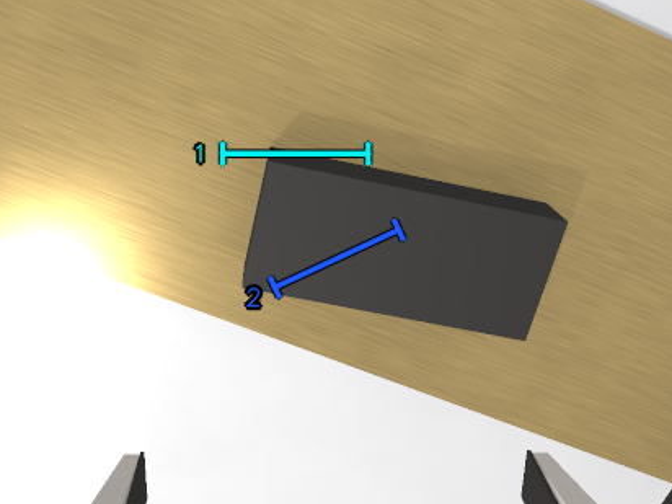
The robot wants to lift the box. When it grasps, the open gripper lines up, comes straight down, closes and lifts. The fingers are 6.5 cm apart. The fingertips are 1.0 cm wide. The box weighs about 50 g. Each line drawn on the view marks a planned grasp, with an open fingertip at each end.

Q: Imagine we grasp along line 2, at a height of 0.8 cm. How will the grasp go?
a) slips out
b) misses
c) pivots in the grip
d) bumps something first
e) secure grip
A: d
